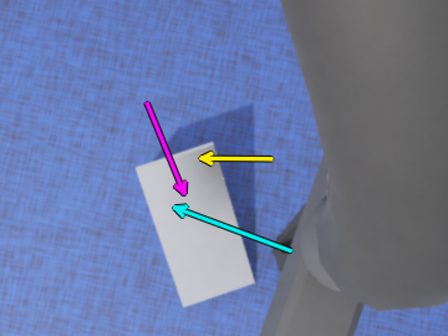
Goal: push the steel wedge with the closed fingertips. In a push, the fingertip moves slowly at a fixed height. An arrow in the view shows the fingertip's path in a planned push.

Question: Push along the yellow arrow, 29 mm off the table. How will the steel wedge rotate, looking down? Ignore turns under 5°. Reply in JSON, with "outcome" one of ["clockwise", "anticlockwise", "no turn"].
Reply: {"outcome": "anticlockwise"}
